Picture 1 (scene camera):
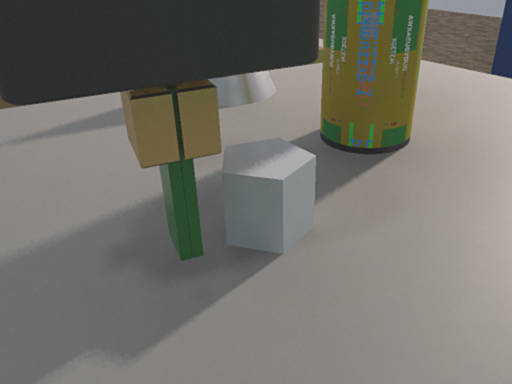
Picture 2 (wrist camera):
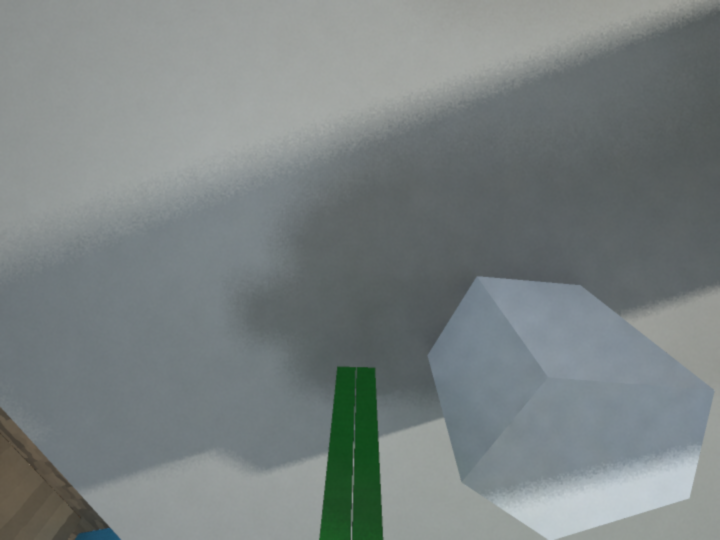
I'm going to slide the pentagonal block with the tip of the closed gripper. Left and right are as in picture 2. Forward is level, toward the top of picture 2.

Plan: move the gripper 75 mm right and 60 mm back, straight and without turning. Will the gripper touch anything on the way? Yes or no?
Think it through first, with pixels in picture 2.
Path of the gripper's tip: (355, 397) to (562, 525)
Height above the table: 11 mm to 11 mm
Nothing is in the way.
Answer: No

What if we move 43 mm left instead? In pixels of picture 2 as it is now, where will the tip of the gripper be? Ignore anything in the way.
(209, 396)

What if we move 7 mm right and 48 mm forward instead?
(384, 243)
